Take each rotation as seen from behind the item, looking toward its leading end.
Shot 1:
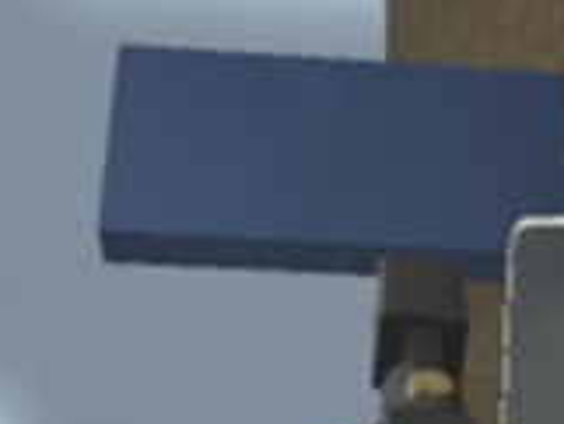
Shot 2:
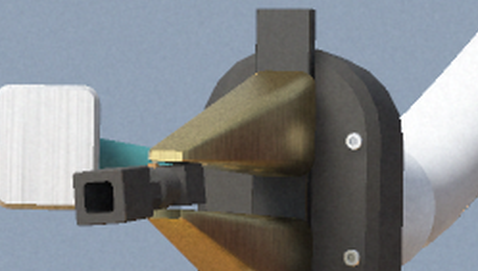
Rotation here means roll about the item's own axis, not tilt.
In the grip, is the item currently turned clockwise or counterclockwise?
Clockwise
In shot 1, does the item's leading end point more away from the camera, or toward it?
Away
